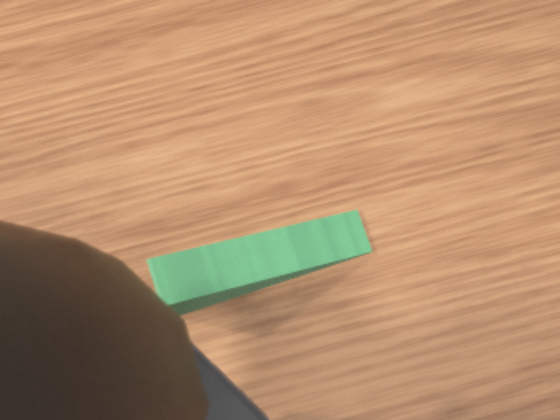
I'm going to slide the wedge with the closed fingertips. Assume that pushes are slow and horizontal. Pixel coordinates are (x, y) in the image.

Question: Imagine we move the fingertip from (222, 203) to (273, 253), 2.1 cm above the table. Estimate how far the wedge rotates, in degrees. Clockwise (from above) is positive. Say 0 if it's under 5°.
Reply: 26
